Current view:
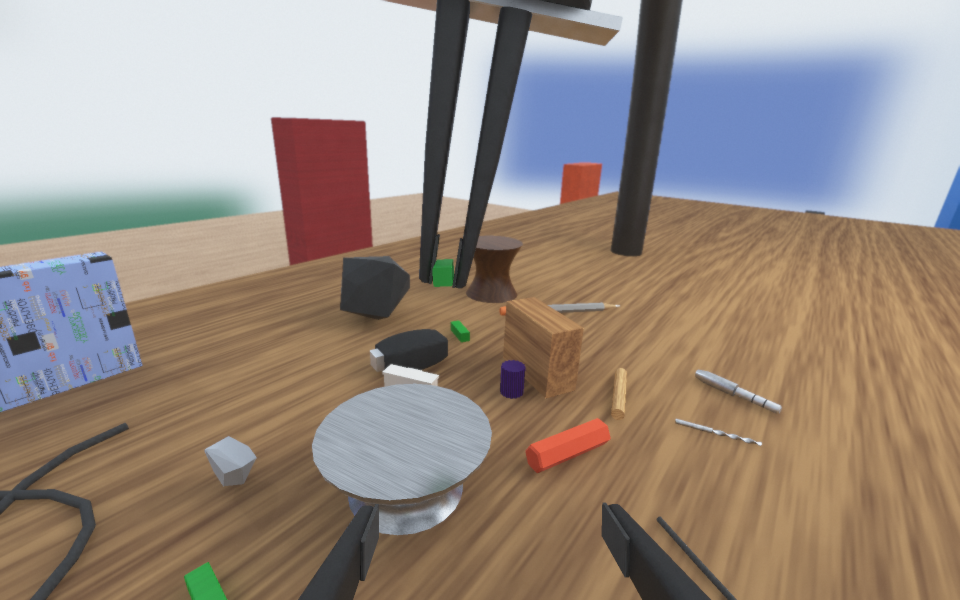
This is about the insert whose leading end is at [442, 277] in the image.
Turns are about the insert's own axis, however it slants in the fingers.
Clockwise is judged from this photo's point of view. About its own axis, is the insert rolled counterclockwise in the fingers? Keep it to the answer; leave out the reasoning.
Yes
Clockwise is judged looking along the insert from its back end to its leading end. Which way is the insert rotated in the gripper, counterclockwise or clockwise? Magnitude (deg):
Clockwise, 11.5 degrees
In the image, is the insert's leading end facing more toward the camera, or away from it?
Toward
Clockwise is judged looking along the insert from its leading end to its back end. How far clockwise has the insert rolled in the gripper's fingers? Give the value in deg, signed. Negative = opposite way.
-11.5
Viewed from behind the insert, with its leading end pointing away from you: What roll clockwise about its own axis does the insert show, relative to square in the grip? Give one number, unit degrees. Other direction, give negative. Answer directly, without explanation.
11.5
